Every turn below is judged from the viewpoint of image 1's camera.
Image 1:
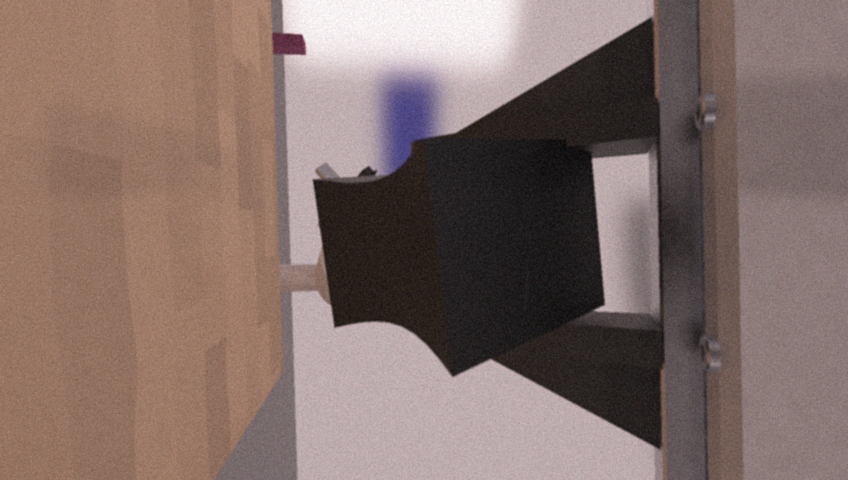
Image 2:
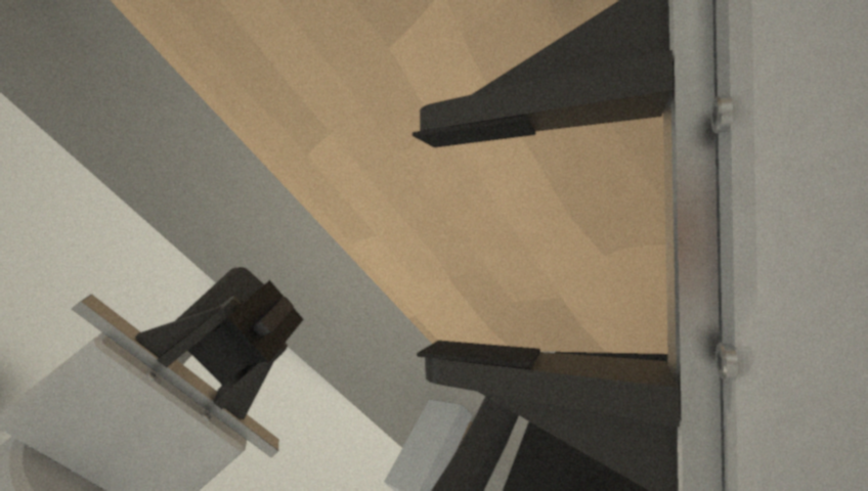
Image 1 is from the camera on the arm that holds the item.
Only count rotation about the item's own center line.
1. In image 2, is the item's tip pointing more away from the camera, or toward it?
Toward
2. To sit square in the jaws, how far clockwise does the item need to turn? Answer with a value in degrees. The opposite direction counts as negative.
7.4
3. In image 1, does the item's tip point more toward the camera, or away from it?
Away
